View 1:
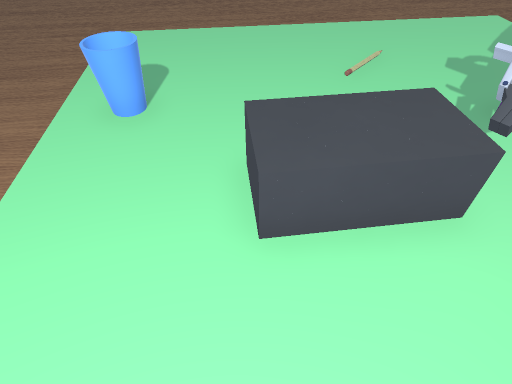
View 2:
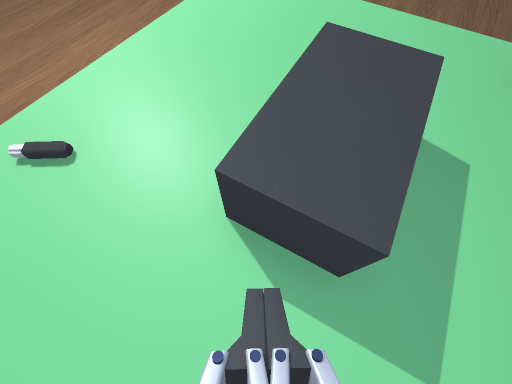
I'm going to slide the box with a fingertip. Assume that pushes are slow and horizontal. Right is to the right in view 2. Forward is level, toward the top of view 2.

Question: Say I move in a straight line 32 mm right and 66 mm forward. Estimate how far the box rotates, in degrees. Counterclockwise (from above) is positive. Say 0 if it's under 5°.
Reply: 0

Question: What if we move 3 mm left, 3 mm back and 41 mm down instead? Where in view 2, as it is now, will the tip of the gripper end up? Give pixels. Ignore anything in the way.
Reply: [255, 310]

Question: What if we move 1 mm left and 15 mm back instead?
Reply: [262, 333]

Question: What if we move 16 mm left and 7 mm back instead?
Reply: [235, 316]

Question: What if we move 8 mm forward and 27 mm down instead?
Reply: [260, 291]
